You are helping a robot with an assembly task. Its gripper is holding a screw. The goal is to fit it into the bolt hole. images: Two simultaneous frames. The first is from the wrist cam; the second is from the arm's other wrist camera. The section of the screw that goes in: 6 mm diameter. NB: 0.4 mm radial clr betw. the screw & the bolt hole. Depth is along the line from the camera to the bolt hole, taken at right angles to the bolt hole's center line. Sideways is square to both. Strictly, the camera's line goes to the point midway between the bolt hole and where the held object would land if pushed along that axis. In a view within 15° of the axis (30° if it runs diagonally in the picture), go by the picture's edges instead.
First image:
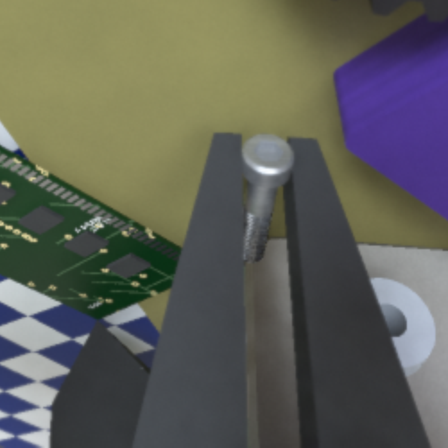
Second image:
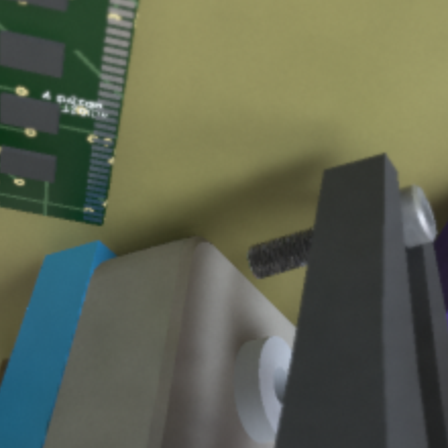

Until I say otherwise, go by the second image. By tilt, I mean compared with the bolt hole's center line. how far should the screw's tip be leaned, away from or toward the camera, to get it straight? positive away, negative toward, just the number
+2°
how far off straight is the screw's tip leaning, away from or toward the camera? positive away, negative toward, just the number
-2°
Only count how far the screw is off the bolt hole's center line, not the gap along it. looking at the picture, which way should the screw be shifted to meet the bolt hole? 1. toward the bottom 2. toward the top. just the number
1
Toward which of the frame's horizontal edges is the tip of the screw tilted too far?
Toward the bottom edge
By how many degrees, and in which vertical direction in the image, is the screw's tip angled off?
2° down
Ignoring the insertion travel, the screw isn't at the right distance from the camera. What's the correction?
Move it farther from the camera.
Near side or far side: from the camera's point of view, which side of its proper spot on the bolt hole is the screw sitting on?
Near side
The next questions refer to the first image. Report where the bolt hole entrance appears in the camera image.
(390, 320)
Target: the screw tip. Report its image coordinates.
(250, 251)
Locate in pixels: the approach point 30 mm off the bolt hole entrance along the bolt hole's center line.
(431, 244)
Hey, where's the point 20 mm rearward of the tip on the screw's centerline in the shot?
(261, 191)
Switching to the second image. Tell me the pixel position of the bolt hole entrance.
(281, 385)
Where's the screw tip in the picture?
(255, 262)
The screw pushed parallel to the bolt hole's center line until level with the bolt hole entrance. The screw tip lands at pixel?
(206, 274)
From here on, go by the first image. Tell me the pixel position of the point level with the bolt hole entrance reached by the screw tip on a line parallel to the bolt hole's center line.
(246, 275)
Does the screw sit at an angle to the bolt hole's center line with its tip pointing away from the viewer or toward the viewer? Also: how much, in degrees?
toward, 3°
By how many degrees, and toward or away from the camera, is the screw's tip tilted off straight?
3 degrees, toward the camera.
